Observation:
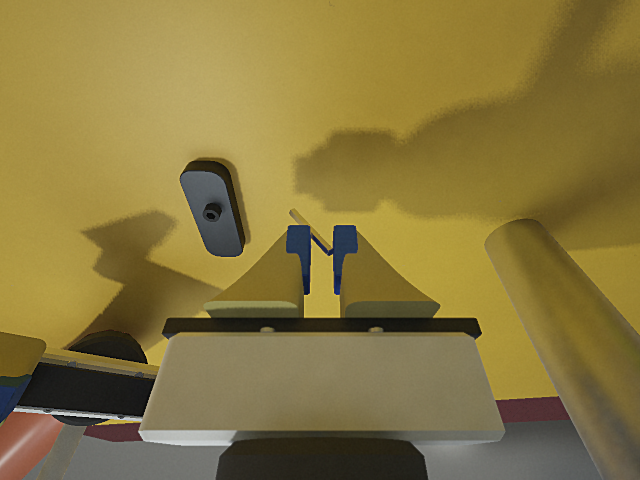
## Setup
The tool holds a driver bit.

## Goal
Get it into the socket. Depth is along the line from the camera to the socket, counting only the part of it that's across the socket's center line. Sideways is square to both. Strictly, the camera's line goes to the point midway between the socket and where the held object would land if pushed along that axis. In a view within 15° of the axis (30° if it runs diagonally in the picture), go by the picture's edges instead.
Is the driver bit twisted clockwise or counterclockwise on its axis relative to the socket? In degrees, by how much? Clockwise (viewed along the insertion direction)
Can't tell exactly from this view: probably between 2 degrees clockwise and 35 degrees counterclockwise. A closer look or another angle would help.
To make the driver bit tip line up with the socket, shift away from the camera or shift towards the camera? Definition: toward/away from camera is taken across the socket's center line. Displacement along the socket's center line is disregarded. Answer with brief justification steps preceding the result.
Leading end at (292, 211), socket at (210, 216)
Gap along the axis ≈ 2.5 mm
Pushed straight in, it lands at (292, 208)
Its miss has a component of 30.0 px towards the camera
Scale that way ≈ 1.49 px/mm
Offset = 30.0 / 1.49 = 20.1 mm
Final answer: Away
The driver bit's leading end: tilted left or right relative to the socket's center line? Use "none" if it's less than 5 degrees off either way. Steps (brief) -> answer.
Leading end at (292, 211)
30 mm back along its center line: (327, 249)
If it were straight, that would be at (287, 257)
The difference has a component of 36.4 px right
At about 2.3 px/mm, that's 36.4 / 2.3 = 15.8 mm
Its rear end leans asin(15.8 / 30) = 32° that way, so its leading end points left
Final answer: Left
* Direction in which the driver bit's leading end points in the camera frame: [-0.56, -0.61, 0.56]
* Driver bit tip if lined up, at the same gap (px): (209, 219)
